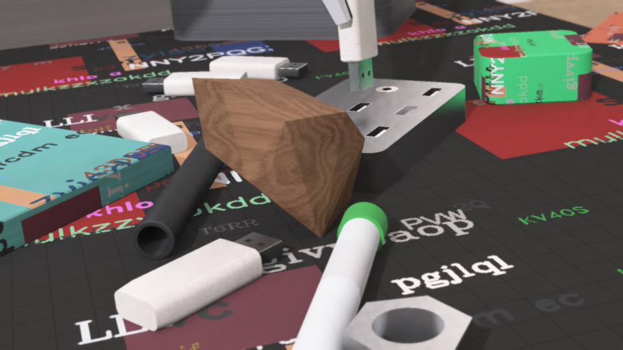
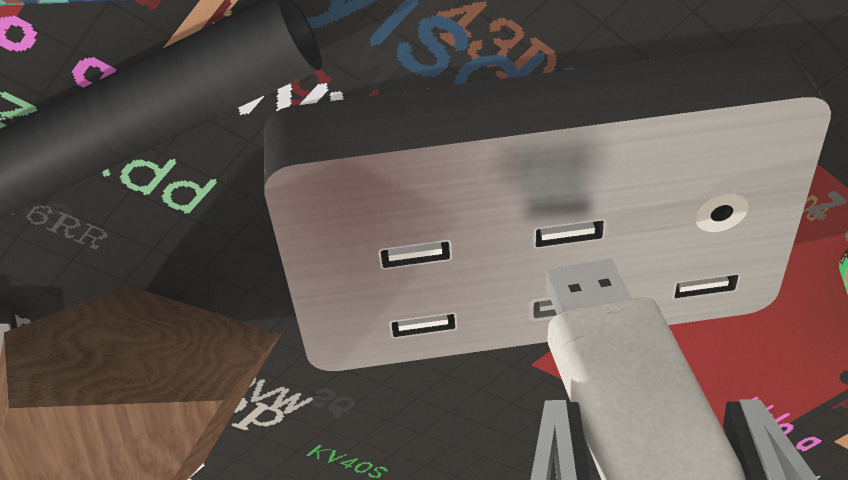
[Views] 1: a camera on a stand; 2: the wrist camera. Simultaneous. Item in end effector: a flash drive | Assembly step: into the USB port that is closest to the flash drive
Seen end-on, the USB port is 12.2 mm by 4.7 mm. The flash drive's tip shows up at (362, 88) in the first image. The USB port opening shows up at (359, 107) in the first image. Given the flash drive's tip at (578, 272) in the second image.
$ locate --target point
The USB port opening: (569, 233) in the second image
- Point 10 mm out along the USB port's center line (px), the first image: (358, 82)
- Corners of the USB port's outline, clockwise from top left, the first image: (347, 110), (360, 102), (371, 103), (358, 111)
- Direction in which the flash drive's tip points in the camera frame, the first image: [0.09, 0.97, 0.24]
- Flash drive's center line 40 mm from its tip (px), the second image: (664, 458)
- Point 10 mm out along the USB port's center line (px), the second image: (582, 275)
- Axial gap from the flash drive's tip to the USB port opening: 7.8 mm
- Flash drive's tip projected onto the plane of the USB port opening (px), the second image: (568, 240)
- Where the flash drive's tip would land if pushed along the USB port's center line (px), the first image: (363, 107)
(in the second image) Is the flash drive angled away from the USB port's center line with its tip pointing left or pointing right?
Left
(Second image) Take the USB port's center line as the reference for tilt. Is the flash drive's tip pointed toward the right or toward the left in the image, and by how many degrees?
Toward the left, 6°
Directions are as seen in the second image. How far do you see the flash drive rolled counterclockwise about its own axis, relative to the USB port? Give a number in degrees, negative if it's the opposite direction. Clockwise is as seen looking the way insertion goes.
-2
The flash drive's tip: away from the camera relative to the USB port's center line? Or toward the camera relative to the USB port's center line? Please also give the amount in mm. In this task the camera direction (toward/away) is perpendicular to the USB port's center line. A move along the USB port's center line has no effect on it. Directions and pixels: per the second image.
Away, 1.6 mm
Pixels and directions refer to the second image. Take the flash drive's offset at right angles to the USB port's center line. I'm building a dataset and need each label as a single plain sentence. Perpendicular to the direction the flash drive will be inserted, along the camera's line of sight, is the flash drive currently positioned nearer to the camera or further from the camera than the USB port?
It is positioned further from the camera.
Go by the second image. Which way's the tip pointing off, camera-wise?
Away from the camera.
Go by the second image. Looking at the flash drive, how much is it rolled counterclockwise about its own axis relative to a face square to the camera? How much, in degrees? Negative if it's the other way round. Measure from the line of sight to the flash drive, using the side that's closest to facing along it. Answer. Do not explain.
-21
